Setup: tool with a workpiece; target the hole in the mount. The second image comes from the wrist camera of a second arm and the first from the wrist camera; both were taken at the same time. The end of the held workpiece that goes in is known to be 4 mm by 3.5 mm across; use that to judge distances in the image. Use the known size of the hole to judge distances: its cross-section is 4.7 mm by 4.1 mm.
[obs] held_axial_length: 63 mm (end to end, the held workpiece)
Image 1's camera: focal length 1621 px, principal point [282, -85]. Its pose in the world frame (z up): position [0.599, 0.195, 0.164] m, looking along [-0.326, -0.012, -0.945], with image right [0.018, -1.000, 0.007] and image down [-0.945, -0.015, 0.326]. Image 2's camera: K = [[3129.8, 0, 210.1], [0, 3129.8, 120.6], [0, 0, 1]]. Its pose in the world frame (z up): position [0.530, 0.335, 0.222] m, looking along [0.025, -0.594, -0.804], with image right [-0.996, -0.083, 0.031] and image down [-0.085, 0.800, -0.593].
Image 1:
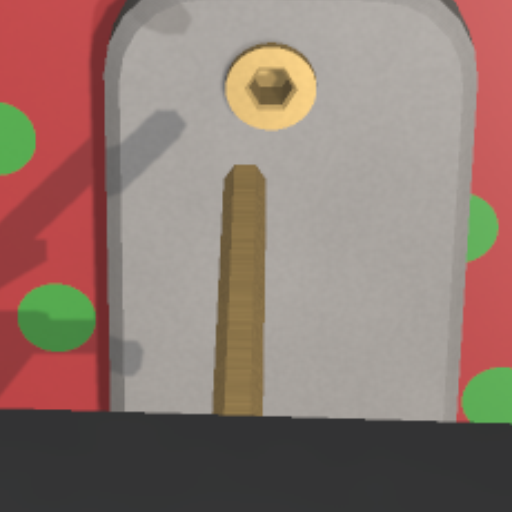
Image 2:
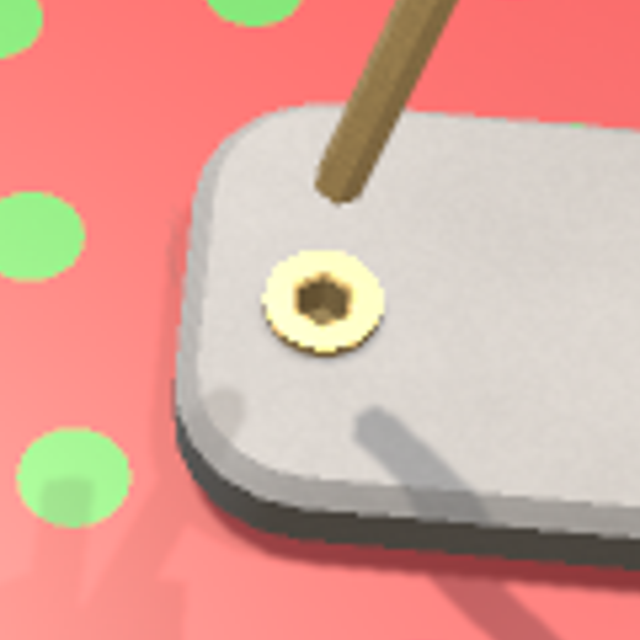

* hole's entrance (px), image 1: [271, 89]
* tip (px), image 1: [245, 177]
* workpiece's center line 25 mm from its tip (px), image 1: [238, 378]
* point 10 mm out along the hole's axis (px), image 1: [271, 132]
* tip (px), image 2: [337, 185]
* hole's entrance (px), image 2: [323, 299]
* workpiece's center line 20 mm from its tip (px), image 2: [411, 32]
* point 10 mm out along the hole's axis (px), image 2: [331, 229]
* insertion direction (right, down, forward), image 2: [-0.03, 0.59, 0.80]
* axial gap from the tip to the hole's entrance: 19.5 mm
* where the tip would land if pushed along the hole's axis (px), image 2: [321, 324]
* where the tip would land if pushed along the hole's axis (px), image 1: [247, 89]

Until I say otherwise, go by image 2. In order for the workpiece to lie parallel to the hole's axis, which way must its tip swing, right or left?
right

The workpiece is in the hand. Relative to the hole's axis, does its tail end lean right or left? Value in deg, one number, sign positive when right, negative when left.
12

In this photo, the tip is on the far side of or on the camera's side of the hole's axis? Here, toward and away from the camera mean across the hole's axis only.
camera's side

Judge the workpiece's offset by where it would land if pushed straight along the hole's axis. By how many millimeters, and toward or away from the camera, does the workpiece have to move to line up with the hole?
2.4 mm away from the camera.
